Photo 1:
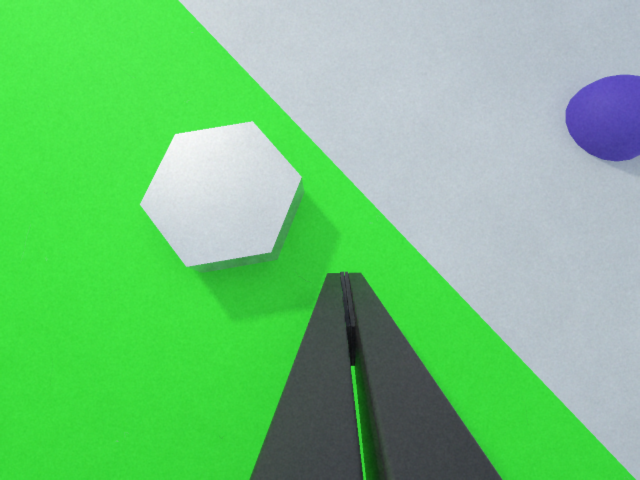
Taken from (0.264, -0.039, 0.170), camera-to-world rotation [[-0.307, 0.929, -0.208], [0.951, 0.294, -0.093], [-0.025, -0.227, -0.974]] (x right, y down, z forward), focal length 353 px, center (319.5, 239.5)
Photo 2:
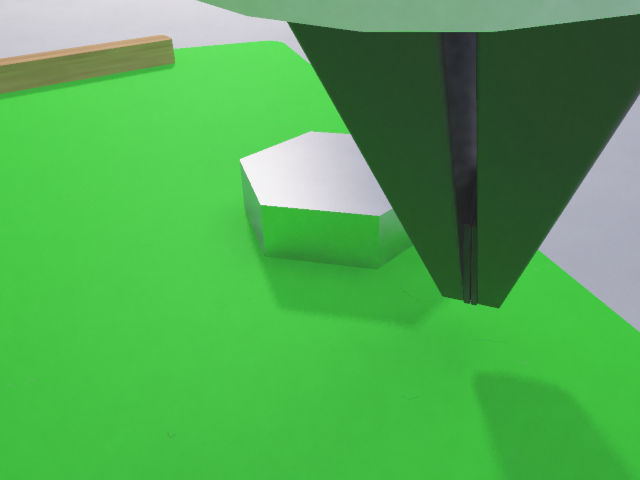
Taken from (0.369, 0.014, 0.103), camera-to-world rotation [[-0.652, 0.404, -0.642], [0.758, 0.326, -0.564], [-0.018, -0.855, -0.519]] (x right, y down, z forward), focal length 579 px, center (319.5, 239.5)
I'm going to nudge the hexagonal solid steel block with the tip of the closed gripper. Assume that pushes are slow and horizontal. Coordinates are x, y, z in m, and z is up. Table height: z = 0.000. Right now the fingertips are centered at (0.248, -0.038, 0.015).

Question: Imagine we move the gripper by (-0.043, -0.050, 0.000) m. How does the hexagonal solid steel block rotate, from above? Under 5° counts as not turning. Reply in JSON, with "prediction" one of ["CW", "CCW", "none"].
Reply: {"prediction": "CCW"}

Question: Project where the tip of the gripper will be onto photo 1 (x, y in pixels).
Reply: (269, 169)
